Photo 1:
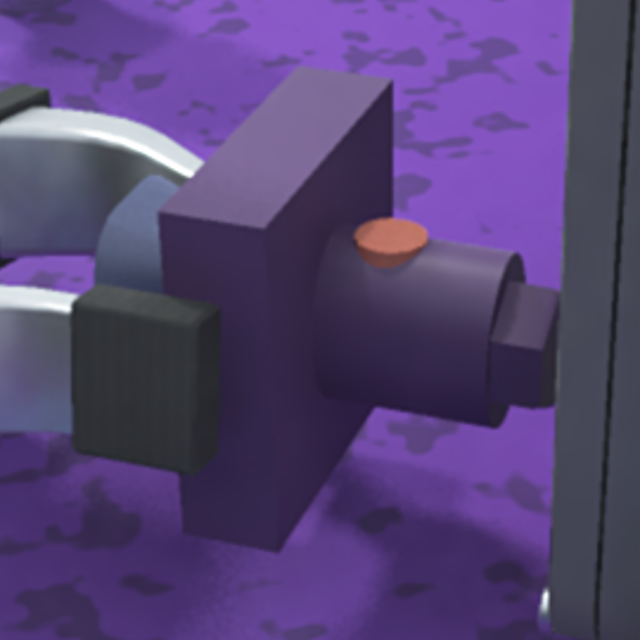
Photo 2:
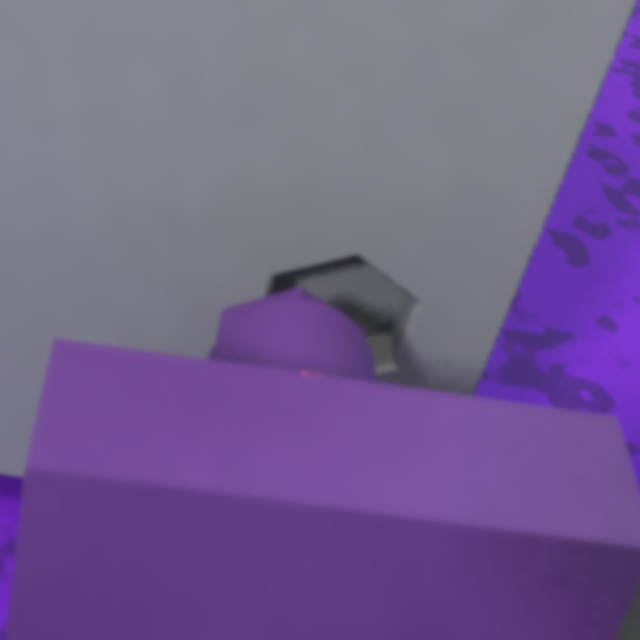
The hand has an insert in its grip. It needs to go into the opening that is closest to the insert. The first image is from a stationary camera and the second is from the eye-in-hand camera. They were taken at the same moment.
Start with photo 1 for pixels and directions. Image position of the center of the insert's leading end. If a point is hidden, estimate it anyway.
(557, 350)
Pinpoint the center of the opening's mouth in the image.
(591, 386)
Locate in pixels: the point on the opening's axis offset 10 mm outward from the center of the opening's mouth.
(507, 371)
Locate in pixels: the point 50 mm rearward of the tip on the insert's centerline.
(164, 283)
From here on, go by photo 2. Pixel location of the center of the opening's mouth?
(335, 323)
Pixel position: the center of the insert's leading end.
(286, 347)
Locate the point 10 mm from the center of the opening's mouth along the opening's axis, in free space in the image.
(339, 391)
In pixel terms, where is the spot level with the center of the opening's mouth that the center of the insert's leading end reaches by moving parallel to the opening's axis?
(286, 310)
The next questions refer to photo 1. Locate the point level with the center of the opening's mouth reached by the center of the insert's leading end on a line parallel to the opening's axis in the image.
(603, 358)
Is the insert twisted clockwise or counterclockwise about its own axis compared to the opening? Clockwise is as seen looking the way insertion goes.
Counterclockwise
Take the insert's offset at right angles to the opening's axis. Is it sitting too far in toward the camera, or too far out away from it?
Too far out away from it
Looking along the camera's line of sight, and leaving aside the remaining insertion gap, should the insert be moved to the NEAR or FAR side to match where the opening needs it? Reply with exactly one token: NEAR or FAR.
NEAR
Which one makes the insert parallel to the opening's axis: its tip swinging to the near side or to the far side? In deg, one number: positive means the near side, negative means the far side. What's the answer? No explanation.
0.0
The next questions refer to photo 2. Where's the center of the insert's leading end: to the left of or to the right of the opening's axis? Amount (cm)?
Left, 0.50 cm
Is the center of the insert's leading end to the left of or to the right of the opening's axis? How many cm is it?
Left, 0.50 cm
